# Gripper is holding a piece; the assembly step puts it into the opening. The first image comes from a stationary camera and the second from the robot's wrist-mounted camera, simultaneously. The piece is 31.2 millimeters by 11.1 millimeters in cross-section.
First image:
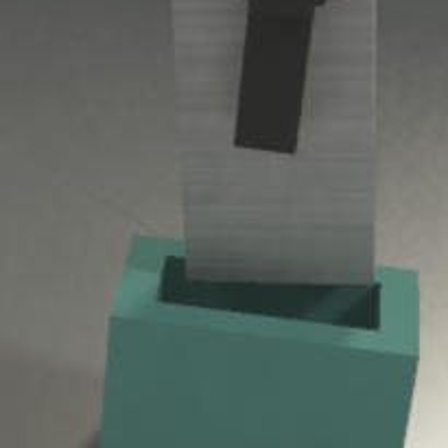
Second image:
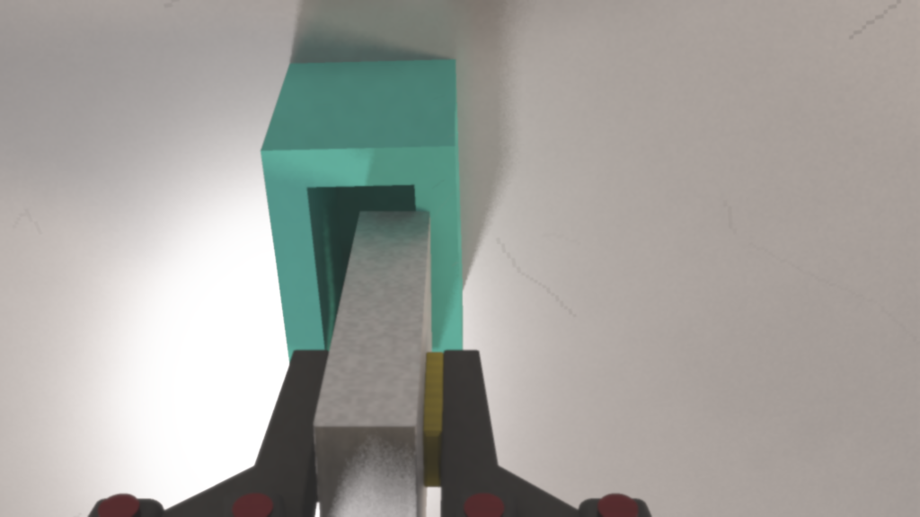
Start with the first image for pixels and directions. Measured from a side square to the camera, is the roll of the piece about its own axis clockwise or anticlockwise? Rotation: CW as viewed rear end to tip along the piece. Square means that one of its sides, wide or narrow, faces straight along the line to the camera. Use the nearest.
Clockwise
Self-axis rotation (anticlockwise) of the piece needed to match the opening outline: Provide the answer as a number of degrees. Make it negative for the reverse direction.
+1.5
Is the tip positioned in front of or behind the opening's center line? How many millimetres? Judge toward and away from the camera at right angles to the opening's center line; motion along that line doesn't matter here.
Behind, 5 mm
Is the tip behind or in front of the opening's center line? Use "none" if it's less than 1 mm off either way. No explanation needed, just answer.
Behind
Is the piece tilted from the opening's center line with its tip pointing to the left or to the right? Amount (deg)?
Right, 7.9°
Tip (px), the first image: (282, 268)
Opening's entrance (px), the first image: (269, 292)
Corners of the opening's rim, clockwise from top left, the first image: (166, 255), (380, 282), (379, 331), (154, 301)
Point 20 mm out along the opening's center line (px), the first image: (283, 184)
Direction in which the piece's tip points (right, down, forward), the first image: [0.06, 0.90, 0.44]
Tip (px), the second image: (397, 299)
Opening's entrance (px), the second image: (368, 284)
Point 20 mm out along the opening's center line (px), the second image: (359, 357)
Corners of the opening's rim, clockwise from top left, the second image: (306, 187), (414, 184), (424, 373), (327, 375)
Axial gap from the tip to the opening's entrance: 2 mm
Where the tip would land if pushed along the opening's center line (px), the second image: (397, 291)
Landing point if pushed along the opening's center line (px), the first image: (280, 280)
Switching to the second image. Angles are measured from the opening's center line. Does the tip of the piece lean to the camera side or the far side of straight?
It leans to the far side, by 7.8°.
